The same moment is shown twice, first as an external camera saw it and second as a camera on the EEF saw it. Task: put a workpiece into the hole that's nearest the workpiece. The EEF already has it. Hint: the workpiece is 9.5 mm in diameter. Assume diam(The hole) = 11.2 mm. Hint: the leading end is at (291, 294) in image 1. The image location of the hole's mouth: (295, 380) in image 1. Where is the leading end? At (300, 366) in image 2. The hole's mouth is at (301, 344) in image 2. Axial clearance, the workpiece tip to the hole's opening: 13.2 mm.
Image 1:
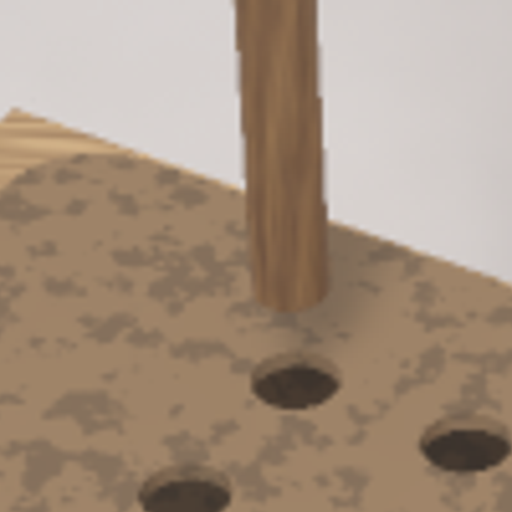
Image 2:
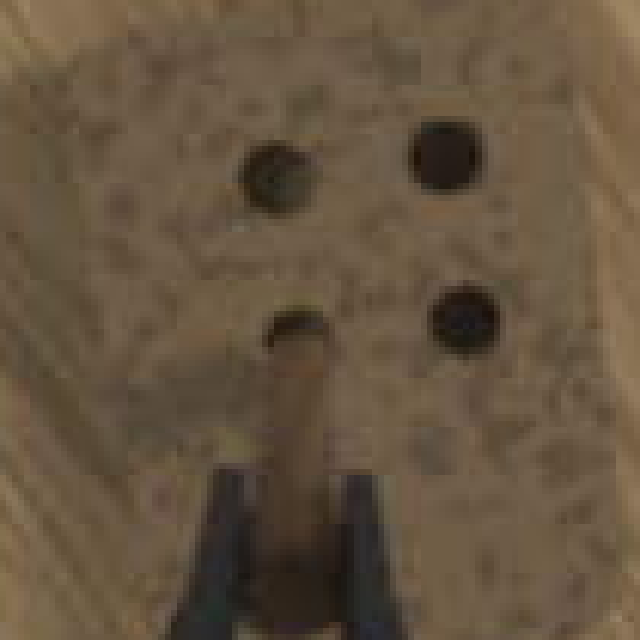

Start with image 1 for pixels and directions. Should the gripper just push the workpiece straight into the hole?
Yes. It's lined up and straight, so push it straight in.
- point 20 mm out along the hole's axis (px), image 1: (288, 250)
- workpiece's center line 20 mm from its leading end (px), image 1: (283, 161)
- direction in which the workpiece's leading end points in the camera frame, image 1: [-0.01, 0.80, 0.60]
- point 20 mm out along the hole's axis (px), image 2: (299, 378)
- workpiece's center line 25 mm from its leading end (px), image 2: (297, 415)
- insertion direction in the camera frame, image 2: [-0.02, -0.24, 0.97]
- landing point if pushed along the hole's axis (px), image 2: (301, 344)
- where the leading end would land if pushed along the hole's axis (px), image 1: (295, 380)

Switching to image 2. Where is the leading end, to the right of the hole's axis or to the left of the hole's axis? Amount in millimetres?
0.0 mm
